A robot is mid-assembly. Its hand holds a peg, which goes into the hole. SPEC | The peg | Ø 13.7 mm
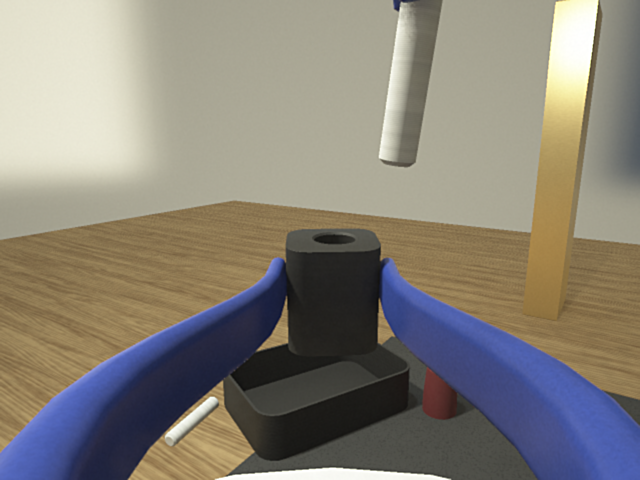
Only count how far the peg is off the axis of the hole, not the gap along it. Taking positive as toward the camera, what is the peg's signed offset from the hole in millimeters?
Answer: -24.6 mm

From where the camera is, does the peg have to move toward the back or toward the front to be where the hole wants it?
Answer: front

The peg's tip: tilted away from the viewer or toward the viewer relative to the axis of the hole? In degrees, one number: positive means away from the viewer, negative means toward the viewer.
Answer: 0

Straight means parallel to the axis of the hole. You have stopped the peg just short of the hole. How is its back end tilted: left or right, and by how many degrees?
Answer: Right, 6°

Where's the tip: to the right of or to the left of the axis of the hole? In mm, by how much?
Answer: Right, 21.1 mm

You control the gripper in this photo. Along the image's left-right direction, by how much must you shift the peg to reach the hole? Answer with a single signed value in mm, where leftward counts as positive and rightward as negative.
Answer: +21.1 mm

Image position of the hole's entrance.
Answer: (334, 237)

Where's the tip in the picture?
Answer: (396, 164)

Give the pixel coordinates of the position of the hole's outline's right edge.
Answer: (355, 238)

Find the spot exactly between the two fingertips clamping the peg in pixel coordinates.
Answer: (418, 5)

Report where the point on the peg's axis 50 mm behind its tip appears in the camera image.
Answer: (419, 17)

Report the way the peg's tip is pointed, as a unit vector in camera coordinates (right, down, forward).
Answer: [-0.11, 0.95, 0.30]

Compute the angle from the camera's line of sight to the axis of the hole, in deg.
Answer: 74 degrees

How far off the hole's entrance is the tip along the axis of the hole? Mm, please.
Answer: 21.7 mm

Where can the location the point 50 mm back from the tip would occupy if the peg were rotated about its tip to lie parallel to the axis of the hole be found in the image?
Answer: (402, 16)

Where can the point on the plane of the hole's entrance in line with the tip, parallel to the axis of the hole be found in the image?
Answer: (394, 221)
